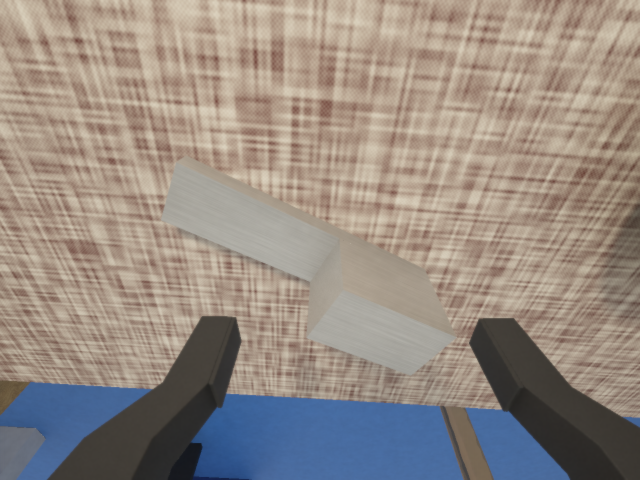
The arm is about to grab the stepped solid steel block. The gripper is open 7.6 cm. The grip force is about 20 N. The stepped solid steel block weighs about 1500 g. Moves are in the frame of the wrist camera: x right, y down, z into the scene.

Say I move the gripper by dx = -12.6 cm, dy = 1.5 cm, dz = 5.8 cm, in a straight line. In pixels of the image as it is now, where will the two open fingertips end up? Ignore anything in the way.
(31, 323) and (174, 324)

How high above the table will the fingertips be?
5.3 cm

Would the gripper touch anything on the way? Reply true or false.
false

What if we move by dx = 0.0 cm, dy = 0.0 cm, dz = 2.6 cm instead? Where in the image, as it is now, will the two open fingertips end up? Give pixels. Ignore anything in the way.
(256, 309) and (439, 310)

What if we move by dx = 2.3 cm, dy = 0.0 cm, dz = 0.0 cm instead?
(310, 328) and (545, 330)

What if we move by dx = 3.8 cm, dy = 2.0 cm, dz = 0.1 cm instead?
(355, 388) and (588, 390)

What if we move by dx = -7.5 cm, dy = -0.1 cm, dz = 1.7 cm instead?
(58, 311) and (253, 312)

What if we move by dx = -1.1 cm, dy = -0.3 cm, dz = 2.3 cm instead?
(227, 304) and (415, 305)

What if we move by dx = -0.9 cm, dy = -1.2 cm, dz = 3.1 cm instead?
(239, 279) and (415, 280)
